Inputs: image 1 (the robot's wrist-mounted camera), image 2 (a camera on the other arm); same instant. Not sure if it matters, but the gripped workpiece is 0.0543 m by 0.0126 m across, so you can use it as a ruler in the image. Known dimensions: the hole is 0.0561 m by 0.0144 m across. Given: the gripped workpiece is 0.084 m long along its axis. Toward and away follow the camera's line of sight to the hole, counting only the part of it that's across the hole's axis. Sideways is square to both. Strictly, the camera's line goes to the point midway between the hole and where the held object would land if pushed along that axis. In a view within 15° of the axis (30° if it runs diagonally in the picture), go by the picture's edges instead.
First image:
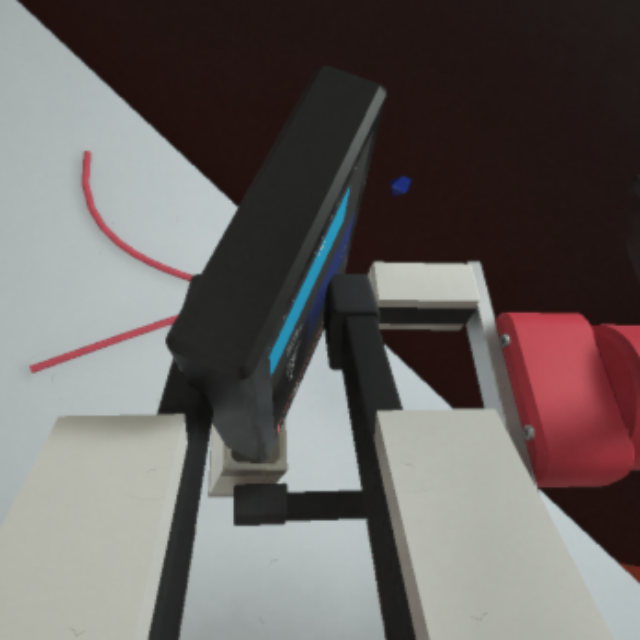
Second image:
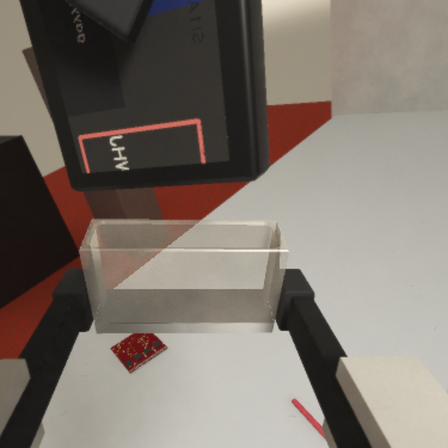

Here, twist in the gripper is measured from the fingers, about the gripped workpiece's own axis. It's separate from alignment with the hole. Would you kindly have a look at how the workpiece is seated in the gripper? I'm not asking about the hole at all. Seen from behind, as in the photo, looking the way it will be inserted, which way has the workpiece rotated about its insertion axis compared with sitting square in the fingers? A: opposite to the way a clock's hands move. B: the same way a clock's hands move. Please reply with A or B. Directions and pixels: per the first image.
B

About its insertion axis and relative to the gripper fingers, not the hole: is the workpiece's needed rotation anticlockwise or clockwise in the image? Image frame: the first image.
anticlockwise

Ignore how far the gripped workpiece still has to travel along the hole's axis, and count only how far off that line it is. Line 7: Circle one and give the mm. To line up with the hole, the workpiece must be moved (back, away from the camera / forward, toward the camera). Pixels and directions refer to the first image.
Back, away from the camera, 3 mm

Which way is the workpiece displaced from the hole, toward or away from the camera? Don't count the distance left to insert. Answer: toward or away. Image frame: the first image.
toward

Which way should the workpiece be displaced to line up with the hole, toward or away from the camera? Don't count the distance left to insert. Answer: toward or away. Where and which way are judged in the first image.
away

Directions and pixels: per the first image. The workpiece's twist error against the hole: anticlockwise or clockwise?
The twist error is clockwise.

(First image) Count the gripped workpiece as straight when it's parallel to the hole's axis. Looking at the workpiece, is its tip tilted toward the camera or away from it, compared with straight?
away

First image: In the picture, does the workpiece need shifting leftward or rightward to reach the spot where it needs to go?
It needs shifting leftward.

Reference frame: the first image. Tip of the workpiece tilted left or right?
Right

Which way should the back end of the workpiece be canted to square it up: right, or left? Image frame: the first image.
It should be canted right.

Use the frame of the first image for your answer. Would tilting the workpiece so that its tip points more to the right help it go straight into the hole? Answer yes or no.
no
